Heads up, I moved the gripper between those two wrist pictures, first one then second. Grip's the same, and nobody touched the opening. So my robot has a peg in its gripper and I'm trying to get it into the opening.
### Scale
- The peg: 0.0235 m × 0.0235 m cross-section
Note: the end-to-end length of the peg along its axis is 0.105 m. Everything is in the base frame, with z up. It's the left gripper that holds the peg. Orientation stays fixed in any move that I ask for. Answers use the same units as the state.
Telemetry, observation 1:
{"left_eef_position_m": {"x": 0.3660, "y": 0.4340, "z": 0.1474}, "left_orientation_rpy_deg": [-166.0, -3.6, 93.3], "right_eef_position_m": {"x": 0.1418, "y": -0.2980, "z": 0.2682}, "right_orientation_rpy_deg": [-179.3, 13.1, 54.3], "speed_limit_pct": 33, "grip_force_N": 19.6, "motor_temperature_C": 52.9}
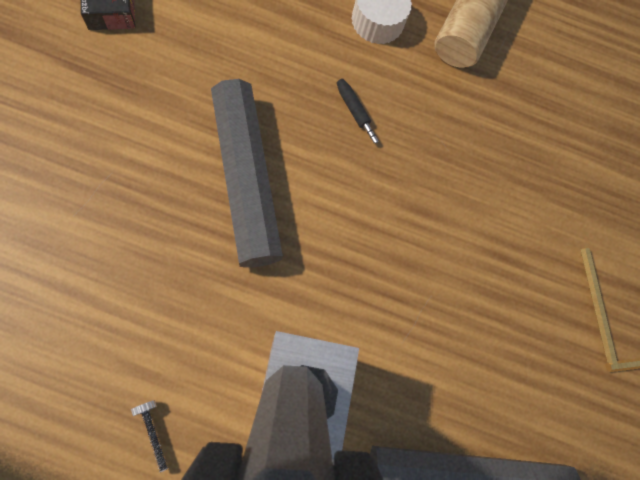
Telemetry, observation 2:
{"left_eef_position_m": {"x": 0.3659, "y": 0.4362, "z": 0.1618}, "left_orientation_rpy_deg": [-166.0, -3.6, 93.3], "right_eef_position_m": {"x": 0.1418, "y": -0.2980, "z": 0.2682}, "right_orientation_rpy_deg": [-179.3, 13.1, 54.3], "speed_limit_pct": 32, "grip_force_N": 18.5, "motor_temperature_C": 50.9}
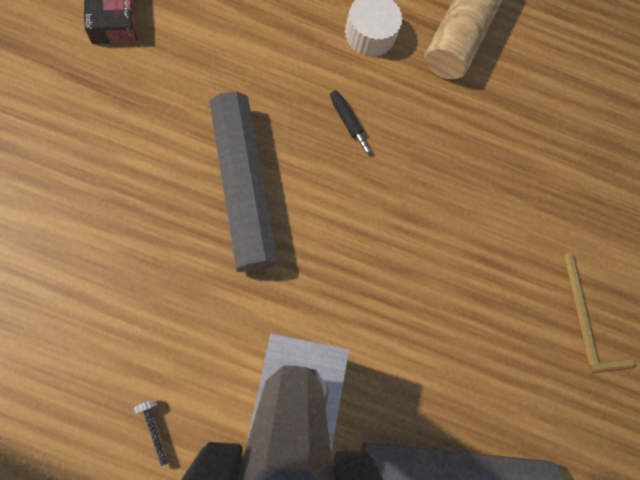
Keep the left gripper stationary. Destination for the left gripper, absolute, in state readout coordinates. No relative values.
{"x": 0.3659, "y": 0.4362, "z": 0.1618}

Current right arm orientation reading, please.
[-179.3, 13.1, 54.3]
